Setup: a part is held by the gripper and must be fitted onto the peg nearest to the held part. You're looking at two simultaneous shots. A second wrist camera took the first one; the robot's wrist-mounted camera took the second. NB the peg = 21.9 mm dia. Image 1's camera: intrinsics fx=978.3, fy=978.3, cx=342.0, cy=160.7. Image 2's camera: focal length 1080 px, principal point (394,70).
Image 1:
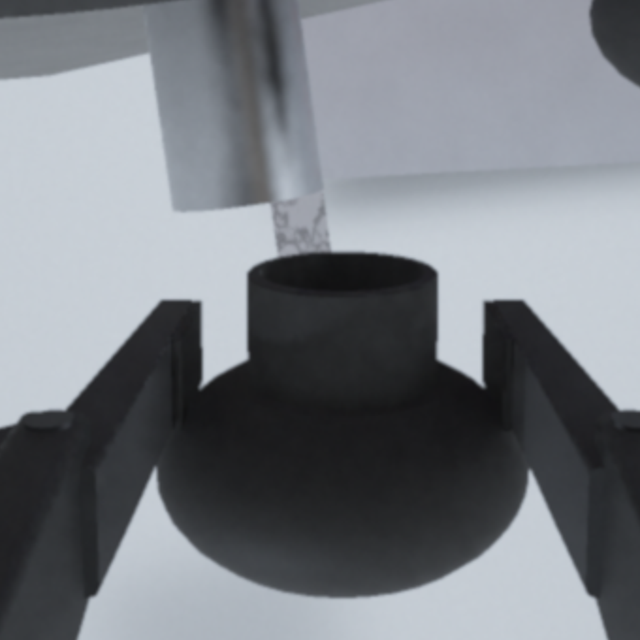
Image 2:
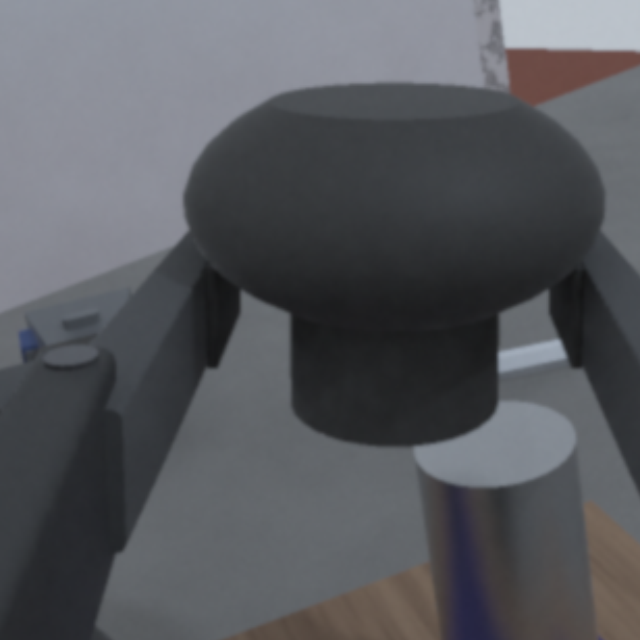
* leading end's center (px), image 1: (342,270)
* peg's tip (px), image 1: (248,198)
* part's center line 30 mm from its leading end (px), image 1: (342,479)
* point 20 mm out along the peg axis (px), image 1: (268,335)
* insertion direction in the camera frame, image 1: [-0.13, -0.99, -0.06]
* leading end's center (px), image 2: (394,400)
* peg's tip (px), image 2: (494,441)
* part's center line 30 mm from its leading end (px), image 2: (394,168)
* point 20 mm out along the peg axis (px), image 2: (476,301)
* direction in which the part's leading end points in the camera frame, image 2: [0.00, 0.99, 0.12]
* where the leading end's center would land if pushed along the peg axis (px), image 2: (405,478)
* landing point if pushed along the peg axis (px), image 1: (331,192)

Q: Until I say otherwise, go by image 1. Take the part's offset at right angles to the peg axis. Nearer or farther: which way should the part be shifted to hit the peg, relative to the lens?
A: Farther

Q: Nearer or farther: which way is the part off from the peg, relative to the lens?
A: Nearer

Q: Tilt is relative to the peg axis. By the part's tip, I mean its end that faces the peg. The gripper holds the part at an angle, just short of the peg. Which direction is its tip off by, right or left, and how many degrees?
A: Right, 7 degrees

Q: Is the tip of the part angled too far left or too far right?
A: Too far right

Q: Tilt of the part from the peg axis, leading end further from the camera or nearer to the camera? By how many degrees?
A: nearer, 4°

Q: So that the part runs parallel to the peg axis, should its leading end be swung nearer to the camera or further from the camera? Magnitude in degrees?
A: further, 4°

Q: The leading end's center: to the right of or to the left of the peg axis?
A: right

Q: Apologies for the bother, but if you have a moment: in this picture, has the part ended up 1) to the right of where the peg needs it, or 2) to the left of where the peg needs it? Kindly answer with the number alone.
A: 1
